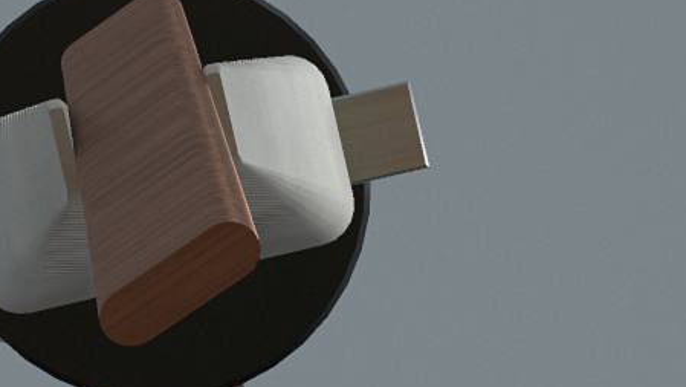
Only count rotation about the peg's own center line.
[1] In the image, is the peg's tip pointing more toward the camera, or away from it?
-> Toward
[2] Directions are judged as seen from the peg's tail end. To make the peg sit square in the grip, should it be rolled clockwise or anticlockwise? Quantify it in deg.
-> 23° anticlockwise
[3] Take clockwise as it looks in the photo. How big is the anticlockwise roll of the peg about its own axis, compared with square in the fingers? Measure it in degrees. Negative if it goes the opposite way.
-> 23
